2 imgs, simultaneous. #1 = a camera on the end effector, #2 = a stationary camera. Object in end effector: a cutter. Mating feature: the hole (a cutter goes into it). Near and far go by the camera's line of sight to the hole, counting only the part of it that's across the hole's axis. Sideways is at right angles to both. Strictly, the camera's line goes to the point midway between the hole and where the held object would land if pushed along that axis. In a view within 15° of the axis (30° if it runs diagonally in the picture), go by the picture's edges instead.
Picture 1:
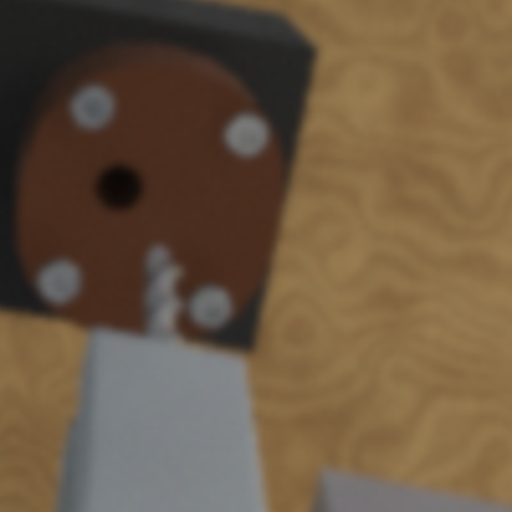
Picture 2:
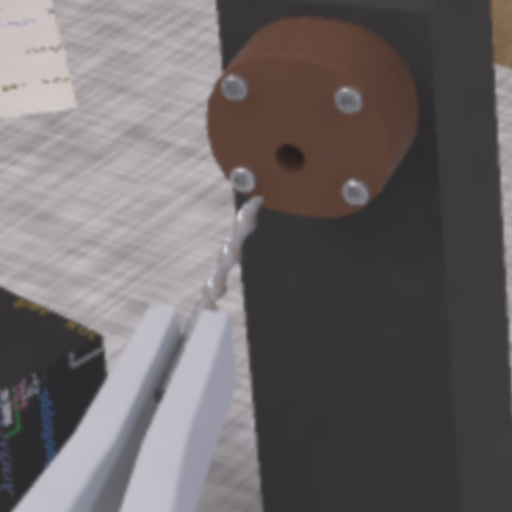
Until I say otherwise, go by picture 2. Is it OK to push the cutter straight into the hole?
No. Swing the cutter's back end 7 deg left, pivoting on its leading end. Move the cutter 4.1 mm away from the camera. Then push it straight in.
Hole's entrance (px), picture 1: [119, 187]
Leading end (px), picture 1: [164, 261]
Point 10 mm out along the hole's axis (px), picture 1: [125, 209]
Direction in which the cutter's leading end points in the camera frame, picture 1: [-0.02, -0.34, 0.94]
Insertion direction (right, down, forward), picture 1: [-0.11, -0.25, 0.96]
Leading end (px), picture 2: [254, 202]
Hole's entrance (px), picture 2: [290, 158]
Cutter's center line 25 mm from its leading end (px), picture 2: [211, 298]
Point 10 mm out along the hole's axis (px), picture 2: [266, 189]
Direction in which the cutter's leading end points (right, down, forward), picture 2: [0.26, -0.51, 0.82]
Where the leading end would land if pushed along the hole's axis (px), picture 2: [301, 139]
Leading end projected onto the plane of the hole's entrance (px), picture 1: [148, 213]
